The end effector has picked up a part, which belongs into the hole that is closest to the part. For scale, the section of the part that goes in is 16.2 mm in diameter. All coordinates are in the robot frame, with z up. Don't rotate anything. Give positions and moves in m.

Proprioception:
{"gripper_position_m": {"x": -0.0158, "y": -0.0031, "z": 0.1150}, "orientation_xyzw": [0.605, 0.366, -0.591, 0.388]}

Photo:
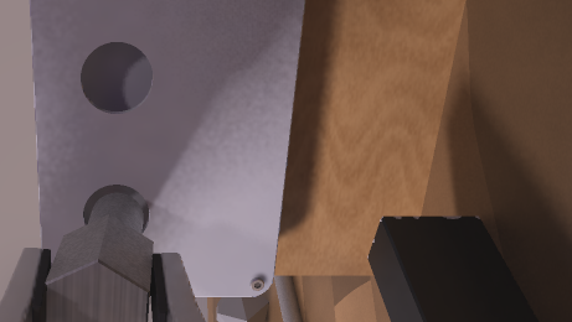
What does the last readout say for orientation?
[0.605, 0.366, -0.591, 0.388]

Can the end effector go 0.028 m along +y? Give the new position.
{"x": -0.0158, "y": 0.0249, "z": 0.1150}
